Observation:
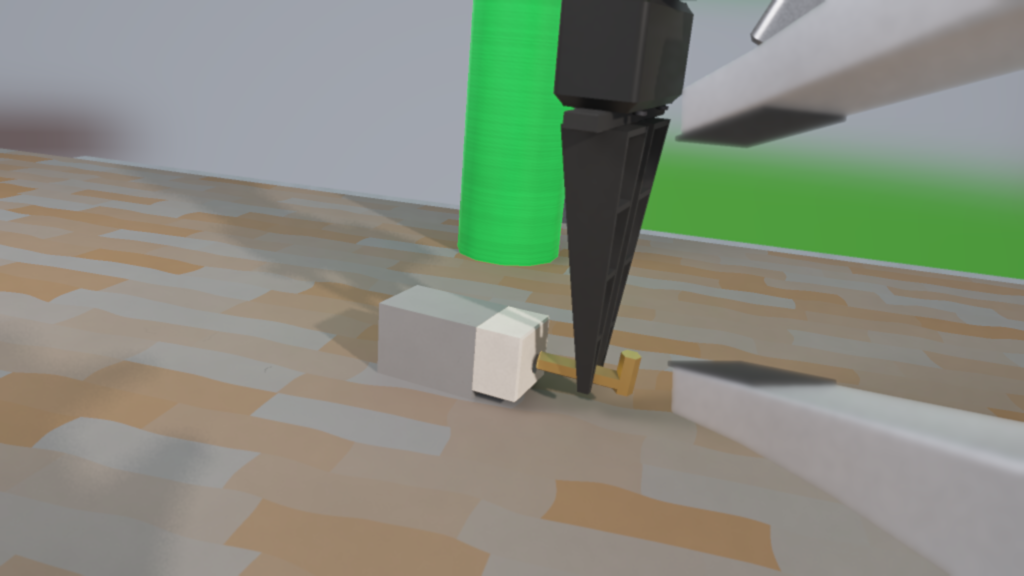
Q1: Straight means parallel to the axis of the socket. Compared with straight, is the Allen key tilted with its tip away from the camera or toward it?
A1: It's tilted with its tip toward the camera.
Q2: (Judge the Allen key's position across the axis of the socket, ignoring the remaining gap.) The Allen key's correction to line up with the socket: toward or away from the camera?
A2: Away
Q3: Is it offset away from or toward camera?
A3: Toward
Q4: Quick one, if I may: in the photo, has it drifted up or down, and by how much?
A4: Up, 1.9 mm
